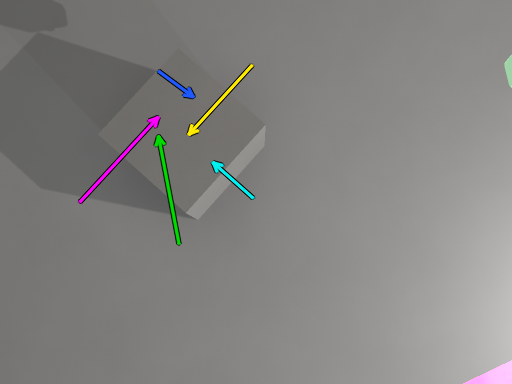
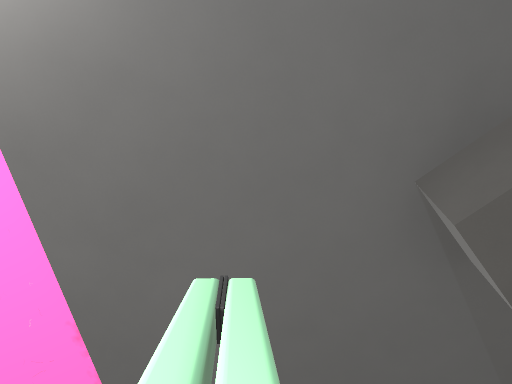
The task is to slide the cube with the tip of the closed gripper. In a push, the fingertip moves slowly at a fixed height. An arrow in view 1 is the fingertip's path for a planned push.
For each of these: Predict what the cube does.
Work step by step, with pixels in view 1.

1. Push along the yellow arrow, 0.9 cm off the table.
Center of mass: (188, 140)
Path: (251, 65) to (189, 133)
Looking along the push, its line passes 0.7 cm right of the center of mass.
Pushing on the right turns it counterclockwise.
Answer: It slides, and turns counterclockwise by about 25° (seen from above).
